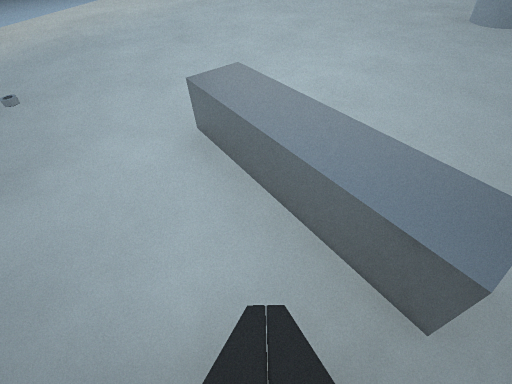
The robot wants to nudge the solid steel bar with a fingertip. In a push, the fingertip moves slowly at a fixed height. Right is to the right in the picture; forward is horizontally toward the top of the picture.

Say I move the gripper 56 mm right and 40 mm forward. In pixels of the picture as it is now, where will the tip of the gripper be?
(410, 215)

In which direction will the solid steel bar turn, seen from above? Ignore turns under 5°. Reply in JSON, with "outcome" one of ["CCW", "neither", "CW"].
{"outcome": "CCW"}

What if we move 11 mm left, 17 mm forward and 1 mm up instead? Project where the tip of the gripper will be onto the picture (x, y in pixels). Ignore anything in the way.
(229, 274)

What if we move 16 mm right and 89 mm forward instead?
(292, 143)

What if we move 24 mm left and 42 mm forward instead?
(202, 217)
